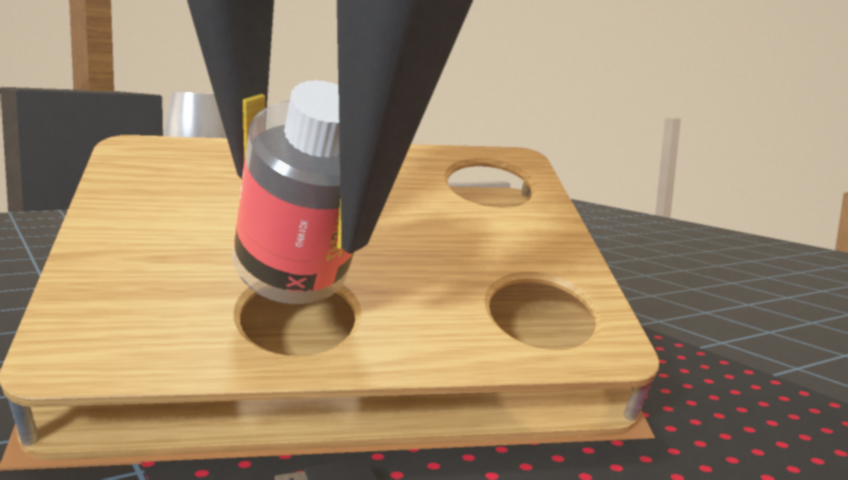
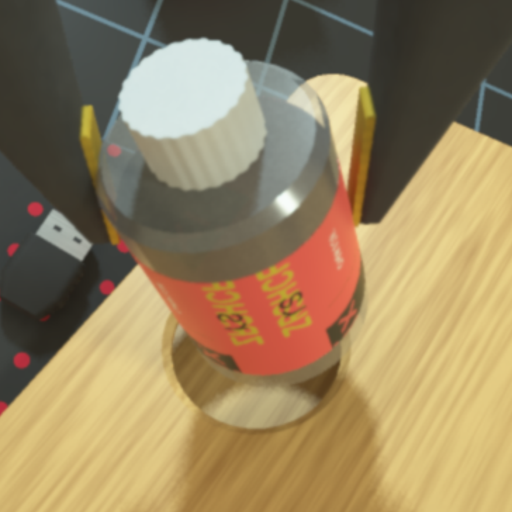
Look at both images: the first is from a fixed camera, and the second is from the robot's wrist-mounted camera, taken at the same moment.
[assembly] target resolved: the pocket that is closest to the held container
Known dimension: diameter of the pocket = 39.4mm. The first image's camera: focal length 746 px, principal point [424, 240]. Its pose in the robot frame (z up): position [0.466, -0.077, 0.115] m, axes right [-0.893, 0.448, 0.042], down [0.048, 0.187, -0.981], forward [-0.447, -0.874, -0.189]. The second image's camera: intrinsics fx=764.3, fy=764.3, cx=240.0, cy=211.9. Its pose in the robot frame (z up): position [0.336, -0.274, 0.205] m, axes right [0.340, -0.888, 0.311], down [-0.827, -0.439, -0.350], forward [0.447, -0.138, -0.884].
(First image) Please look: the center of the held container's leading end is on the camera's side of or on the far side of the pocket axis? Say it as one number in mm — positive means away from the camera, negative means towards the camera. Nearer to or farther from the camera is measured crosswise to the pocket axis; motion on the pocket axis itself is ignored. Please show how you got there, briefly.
The first image: leading end at [290, 263], pocket at [298, 311]
The second image: leading end at [278, 304], pocket at [255, 341]
Let g be the gap along the axis, d the offset away from the first image's camera, and s the offset to the right in the first image
s ≈ -2.8 mm
In the first image it looks 15.9 mm out along the axis: 0.75 g + 0.66 d = 15.9
In the second image it looks 7.6 mm out along the axis: 0.45 g - 0.55 d - 0.71 s = 7.6
Solving: g = 17.5 mm, d = 4.2 mm
So: 4.2
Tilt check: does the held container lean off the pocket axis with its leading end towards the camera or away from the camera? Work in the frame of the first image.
Away
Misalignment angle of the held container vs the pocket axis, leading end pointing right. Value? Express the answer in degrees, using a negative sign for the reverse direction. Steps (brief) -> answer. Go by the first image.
Leading end at [290, 263]
50 mm back along its center line: [316, 146]
If it were straight, that would be at [292, 128]
The difference has a component of 23.5 px right
At about 3.48 px/mm, that's 23.5 / 3.48 = 6.8 mm
Its tail end leans asin(6.8 / 50) = 8° that way, so its leading end points left
So: -8
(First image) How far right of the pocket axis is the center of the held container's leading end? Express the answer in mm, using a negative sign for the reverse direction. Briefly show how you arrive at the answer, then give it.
Leading end at [290, 263], pocket at [298, 311]
Gap along the axis ≈ 17.5 mm
Pushed straight in, it lands at [290, 303]
Its miss has a component of 8.3 px left
Scale that way ≈ 2.95 px/mm
Offset = 8.3 / 2.95 = 2.8 mm
So: -2.8
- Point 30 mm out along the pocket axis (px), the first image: [299, 240]
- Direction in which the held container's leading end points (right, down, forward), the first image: [-0.26, 0.69, 0.67]
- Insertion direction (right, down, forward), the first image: [-0.11, 0.81, 0.58]
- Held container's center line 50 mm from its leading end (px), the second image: [212, 156]
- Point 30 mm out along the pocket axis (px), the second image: [252, 272]
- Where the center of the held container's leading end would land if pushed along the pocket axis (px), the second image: [277, 342]
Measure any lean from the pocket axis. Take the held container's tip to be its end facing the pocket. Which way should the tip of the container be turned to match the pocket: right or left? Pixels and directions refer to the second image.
Left
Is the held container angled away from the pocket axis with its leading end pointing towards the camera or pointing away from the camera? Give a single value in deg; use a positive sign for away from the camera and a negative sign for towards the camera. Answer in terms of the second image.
1
